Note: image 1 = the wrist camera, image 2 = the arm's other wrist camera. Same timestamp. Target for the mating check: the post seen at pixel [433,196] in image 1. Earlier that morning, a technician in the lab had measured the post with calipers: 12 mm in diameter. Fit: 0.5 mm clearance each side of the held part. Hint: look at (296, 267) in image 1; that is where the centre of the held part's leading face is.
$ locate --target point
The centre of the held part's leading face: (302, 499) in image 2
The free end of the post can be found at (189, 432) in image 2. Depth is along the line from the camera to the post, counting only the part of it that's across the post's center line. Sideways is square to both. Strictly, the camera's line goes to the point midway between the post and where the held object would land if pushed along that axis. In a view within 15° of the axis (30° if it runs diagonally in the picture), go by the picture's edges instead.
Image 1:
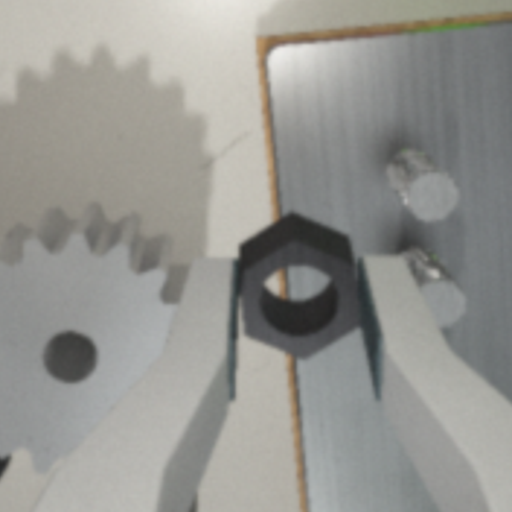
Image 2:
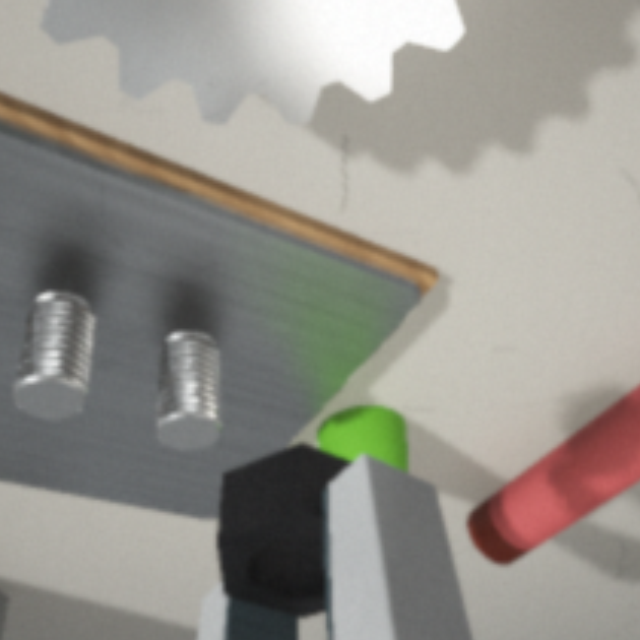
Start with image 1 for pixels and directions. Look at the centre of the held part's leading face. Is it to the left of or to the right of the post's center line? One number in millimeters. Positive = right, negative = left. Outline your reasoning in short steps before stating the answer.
Leading end at (296, 267), post at (433, 196)
Gap along the axis ≈ 32.0 mm
Pushed straight on, it lands at (281, 208)
Its miss has a component of 137.0 px left
Scale that way ≈ 4.54 px/mm
Offset = 137.0 / 4.54 = 30.2 mm
=> -30.2
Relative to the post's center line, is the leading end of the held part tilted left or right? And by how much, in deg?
right, 7°
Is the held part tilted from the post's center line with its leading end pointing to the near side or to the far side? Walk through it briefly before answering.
Leading end at (296, 267)
10 mm back along its center line: (299, 300)
If it were straight, that would be at (302, 292)
The difference has a component of 5.9 px to the far side
At about 5.9 px/mm, that's 5.9 / 5.9 = 1.0 mm
Its back end leans asin(1.0 / 10) = 6° that way, so its leading end points to the near side
=> near side
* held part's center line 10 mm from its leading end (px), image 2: (302, 568)
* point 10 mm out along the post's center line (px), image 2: (188, 480)
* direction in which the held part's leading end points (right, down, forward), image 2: [0.00, -0.68, 0.74]
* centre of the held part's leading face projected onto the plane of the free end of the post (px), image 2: (283, 316)
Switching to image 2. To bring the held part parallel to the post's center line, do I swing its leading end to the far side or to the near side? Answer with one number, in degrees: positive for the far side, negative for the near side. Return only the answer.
-7
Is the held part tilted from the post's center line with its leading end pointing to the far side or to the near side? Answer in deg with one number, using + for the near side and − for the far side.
-7
